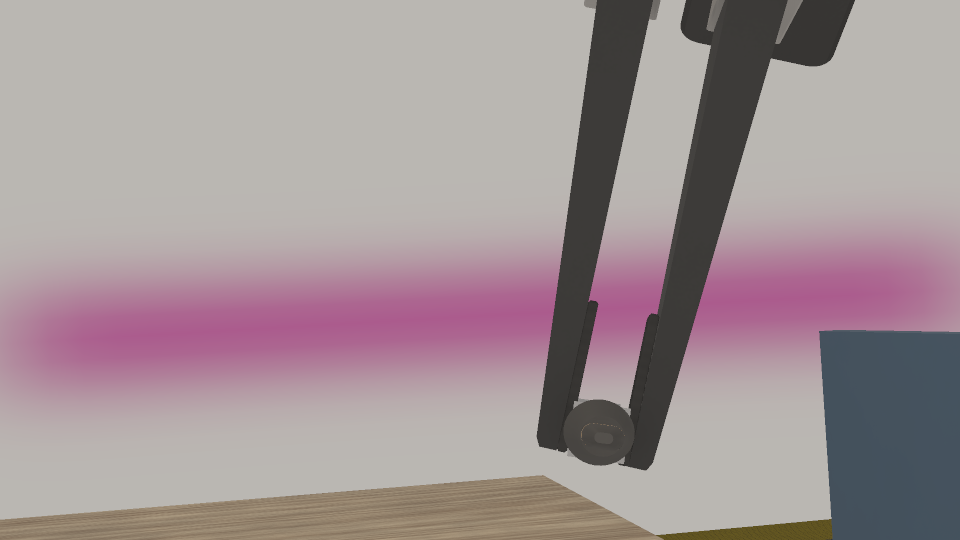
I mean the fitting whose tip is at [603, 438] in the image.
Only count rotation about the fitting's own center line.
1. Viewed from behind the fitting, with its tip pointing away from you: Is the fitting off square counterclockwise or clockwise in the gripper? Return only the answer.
clockwise
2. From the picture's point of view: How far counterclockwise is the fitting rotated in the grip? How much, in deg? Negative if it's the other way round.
5
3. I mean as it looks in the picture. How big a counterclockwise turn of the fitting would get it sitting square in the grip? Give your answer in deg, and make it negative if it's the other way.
-5
